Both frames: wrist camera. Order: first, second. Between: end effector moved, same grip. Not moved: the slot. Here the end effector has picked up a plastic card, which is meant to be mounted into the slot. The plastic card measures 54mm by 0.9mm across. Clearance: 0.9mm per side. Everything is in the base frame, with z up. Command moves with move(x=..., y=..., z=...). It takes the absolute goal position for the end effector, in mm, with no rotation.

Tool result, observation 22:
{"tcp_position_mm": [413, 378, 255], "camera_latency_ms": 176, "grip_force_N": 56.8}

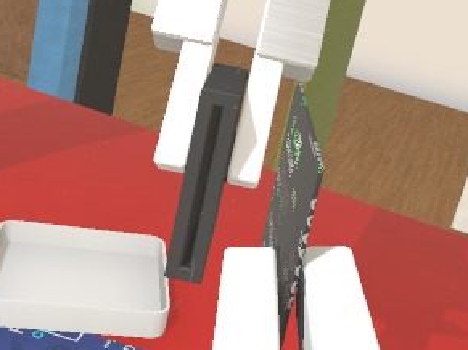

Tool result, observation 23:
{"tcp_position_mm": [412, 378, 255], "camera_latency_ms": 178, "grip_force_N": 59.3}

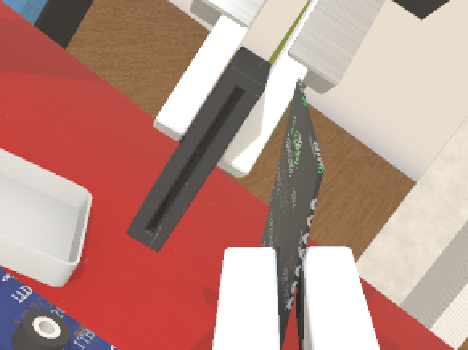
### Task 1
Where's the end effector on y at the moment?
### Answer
378
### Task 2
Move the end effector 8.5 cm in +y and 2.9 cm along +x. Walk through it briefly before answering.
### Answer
Now at [412, 378, 255]
Move by [29, 85, 0]
x: 412 + 29 = 441
y: 378 + 85 = 463
z: 255 + 0 = 255
=> move(x=441, y=463, z=255)
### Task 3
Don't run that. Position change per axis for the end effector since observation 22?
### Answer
[-1, 0, 0]
